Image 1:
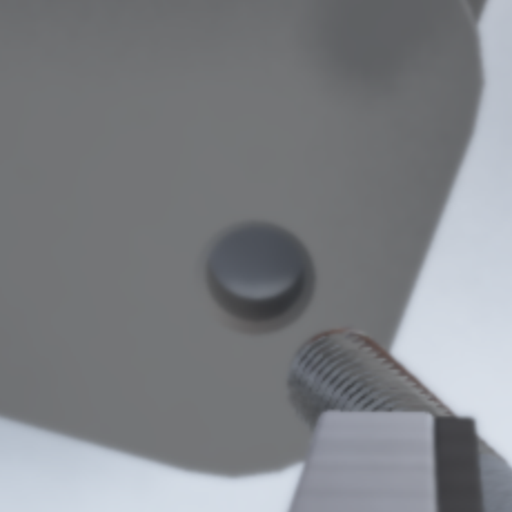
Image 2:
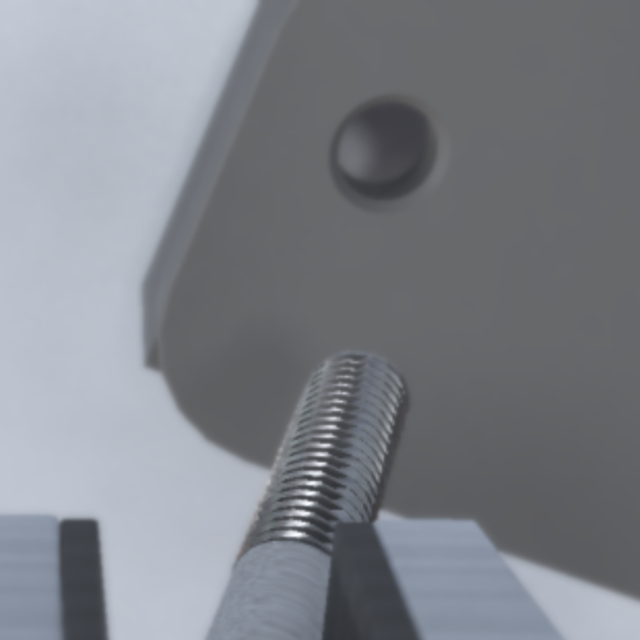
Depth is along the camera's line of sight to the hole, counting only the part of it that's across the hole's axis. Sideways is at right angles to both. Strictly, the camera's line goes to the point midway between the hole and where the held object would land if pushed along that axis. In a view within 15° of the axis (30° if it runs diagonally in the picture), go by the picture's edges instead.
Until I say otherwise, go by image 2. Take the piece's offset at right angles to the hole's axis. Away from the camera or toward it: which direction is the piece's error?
Away from the camera.
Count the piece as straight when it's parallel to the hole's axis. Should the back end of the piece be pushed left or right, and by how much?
Right, 16°
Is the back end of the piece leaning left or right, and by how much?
Left, 16°
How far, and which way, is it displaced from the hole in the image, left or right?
9 mm left
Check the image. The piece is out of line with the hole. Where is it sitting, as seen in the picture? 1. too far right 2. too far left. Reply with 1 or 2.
2
